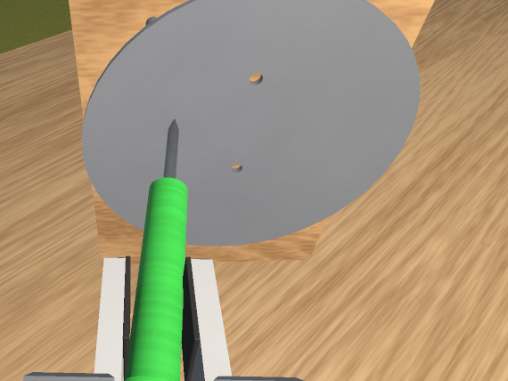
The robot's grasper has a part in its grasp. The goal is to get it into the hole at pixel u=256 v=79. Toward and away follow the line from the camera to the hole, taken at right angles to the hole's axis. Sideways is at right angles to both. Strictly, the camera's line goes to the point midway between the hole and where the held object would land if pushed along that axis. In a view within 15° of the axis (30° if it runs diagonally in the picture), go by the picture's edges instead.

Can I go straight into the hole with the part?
No. Tilt the part's tail end 9° to the right, pivoting on its tip. Shift the part 27.9 mm to the right and 5.2 mm toward the viewer. Then guide it straight in.
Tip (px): [174, 119]
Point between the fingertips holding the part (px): [156, 282]
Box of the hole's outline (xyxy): [249, 73, 262, 85]
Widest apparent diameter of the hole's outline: 14 px
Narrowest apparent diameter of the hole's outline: 11 px
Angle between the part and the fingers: 9°
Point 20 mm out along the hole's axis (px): [273, 117]
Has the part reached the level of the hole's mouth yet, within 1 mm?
Yes
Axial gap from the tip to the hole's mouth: 0.2 mm
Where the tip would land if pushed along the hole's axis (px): [174, 119]
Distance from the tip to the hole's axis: 28.3 mm
